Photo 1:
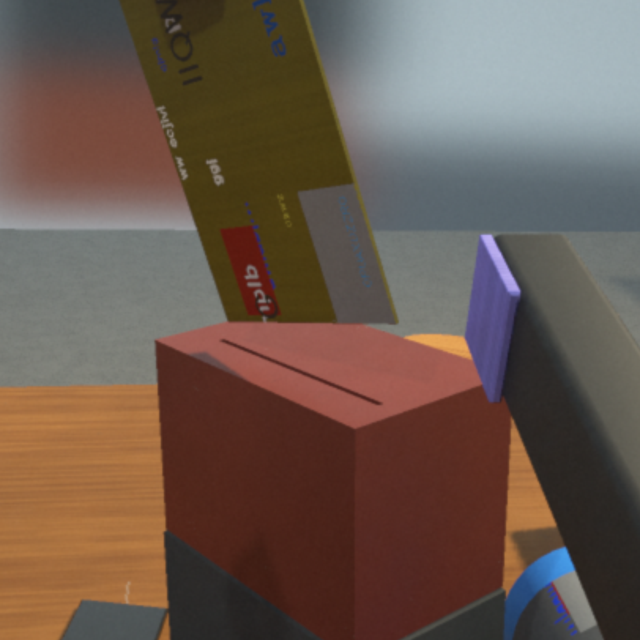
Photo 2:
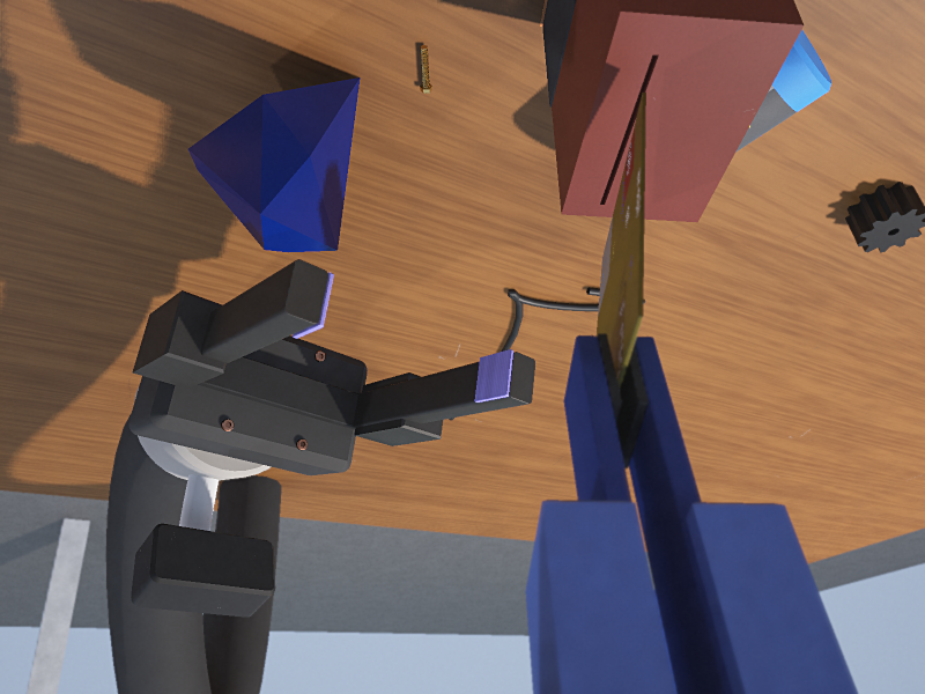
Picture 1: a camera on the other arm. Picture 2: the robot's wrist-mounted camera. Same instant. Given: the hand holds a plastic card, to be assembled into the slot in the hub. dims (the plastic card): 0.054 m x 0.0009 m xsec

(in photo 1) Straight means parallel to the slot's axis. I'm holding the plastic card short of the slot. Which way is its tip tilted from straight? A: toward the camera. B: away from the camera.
A
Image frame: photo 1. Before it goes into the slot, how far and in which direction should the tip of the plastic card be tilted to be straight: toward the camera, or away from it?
2° away from the camera
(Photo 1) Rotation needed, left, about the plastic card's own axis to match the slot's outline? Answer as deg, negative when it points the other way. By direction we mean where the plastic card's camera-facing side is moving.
3
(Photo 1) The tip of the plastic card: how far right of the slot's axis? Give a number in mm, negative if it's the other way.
3
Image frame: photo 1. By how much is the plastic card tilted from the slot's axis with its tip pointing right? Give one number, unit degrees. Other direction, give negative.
16
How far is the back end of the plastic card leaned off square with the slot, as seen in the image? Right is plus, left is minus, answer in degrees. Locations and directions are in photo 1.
-16°
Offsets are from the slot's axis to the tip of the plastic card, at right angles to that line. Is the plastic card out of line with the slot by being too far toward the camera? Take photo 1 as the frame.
Yes
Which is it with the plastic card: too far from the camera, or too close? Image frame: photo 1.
Too close to the camera, 5 mm.
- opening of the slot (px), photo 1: (293, 369)
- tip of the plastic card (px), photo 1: (305, 322)
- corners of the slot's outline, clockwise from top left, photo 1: (220, 341), (225, 339), (381, 402), (375, 404)
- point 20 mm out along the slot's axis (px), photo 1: (291, 281)
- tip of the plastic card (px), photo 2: (622, 182)
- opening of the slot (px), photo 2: (625, 138)
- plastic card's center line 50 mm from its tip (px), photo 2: (616, 297)
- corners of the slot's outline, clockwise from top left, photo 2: (651, 57), (658, 57), (605, 203), (600, 203)
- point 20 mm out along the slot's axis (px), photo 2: (634, 189)
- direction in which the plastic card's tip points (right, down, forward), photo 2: [0.19, -0.70, 0.68]
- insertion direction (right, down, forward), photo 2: [0.01, -0.85, 0.52]
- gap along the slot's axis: 12 mm
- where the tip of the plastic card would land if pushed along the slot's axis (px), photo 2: (617, 152)
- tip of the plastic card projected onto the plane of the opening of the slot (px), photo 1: (305, 376)
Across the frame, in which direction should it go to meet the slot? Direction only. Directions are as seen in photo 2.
right
